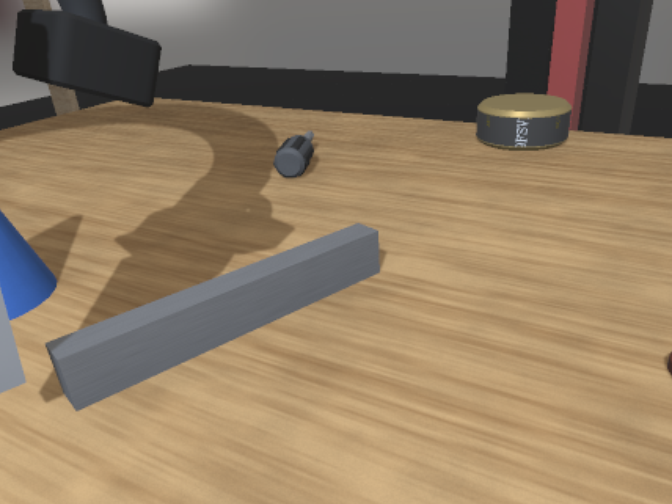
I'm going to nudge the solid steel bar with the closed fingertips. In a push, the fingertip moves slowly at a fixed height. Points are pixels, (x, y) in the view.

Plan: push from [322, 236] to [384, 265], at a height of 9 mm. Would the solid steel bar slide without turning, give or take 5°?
No.
